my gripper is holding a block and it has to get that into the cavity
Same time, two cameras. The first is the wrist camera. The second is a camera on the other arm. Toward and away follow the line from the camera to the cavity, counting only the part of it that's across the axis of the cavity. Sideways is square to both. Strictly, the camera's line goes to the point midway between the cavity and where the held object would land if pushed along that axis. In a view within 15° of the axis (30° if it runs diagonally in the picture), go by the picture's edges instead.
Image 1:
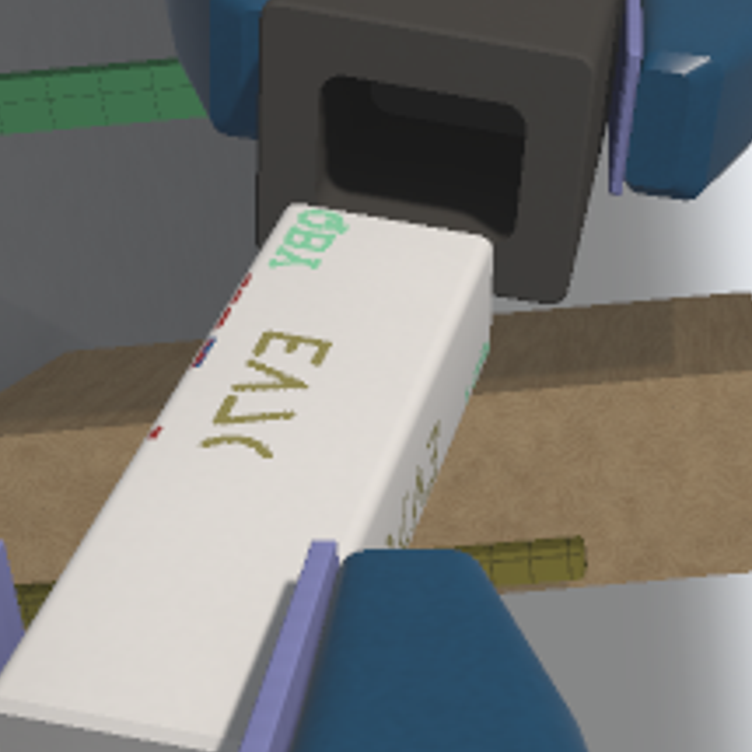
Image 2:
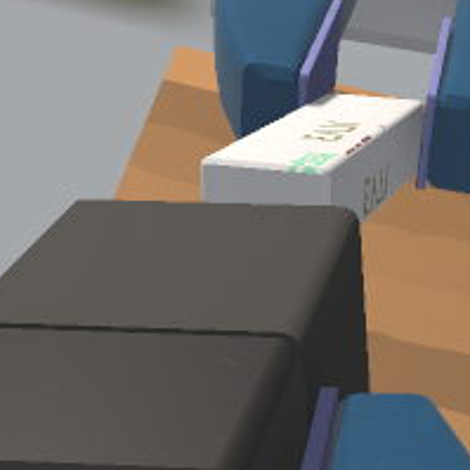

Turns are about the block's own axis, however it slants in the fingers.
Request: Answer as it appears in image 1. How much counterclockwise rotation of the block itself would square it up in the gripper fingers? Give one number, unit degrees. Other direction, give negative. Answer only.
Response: +6
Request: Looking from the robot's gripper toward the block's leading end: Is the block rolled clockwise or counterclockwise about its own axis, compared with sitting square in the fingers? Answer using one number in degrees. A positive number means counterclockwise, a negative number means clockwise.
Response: -6
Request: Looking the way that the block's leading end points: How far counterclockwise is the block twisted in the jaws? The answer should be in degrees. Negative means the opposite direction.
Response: -6
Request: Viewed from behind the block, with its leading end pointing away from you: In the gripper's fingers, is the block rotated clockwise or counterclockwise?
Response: Clockwise
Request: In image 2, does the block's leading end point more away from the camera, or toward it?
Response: Toward
